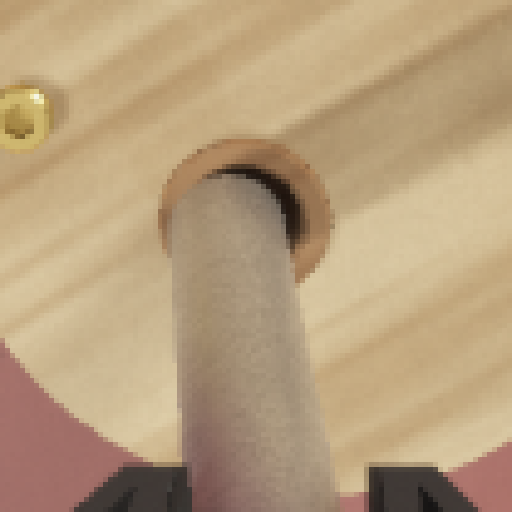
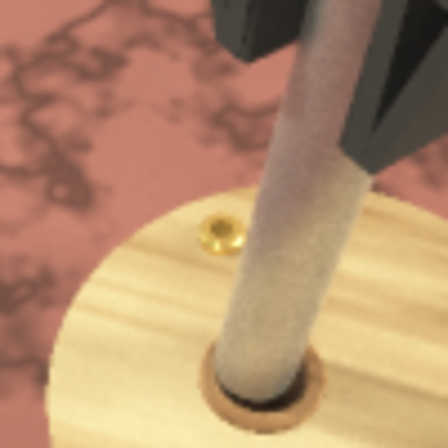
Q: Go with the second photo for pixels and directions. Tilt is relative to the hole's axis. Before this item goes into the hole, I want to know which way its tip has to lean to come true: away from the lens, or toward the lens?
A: Toward the lens

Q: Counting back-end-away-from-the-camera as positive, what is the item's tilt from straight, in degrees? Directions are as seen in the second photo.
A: -4 degrees

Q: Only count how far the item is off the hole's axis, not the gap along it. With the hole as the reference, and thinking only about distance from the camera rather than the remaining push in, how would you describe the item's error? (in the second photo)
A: Further from the camera than the target

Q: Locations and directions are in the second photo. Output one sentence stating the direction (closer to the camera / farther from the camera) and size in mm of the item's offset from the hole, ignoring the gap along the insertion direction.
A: The item is 1 mm farther from the camera.

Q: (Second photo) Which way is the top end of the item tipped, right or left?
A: It's tipped right.

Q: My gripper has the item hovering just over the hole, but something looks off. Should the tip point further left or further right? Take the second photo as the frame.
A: Further right.

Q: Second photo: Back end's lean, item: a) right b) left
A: a

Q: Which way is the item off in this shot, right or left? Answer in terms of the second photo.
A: It's off to the left.

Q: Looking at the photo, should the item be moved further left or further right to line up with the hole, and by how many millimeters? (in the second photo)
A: Further right, 1 mm

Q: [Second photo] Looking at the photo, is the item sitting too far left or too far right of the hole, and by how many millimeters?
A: Too far left, 1 mm
